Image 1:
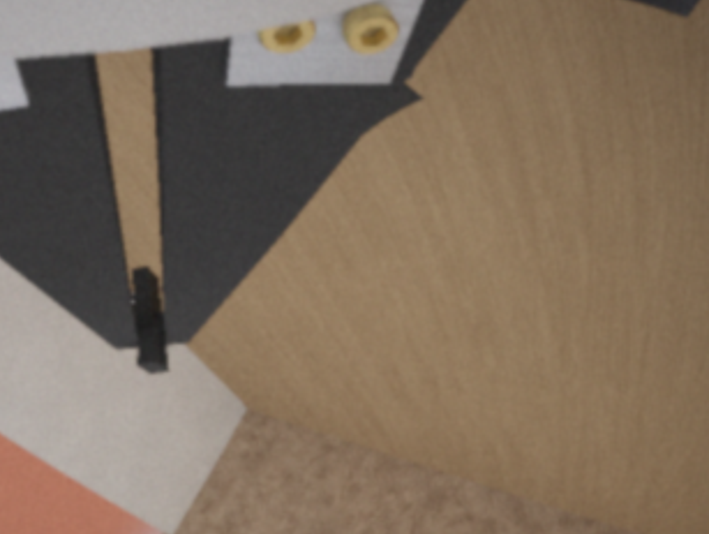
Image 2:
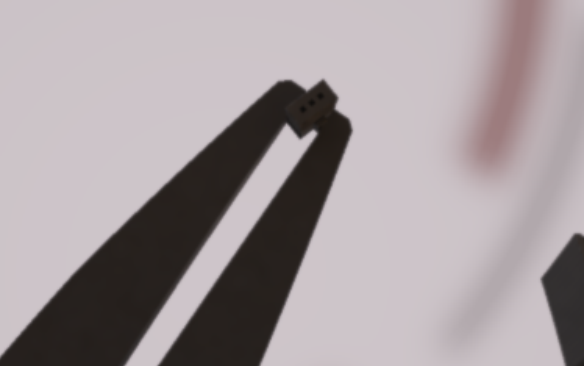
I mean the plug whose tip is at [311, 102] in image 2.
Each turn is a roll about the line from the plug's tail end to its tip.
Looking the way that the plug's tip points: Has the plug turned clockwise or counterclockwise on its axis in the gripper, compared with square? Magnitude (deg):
Counterclockwise, 18 deg
